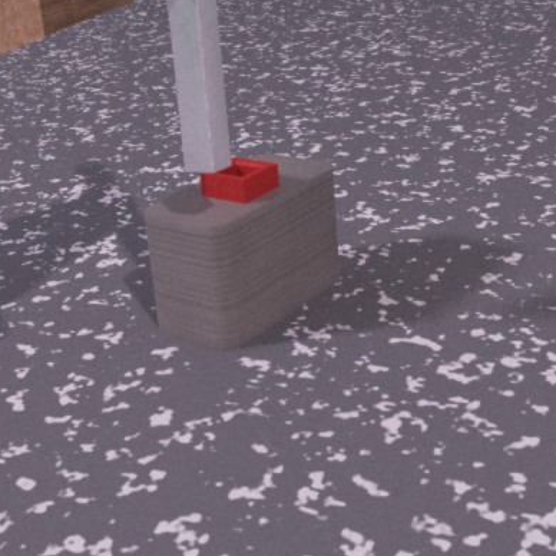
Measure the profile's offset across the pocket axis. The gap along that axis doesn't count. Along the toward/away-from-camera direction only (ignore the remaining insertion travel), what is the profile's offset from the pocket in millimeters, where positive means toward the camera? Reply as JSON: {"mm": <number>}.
{"mm": 31.5}
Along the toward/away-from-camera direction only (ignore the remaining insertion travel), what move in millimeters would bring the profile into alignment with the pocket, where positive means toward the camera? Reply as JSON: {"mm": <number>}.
{"mm": -31.5}
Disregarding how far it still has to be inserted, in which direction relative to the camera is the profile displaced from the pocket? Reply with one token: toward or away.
toward
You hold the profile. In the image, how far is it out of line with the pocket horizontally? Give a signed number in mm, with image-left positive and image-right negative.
+8.9 mm
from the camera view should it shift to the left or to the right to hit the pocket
to the right
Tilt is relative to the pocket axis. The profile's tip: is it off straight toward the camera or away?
Toward, by 6°.
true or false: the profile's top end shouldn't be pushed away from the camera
true
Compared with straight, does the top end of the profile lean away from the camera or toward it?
away
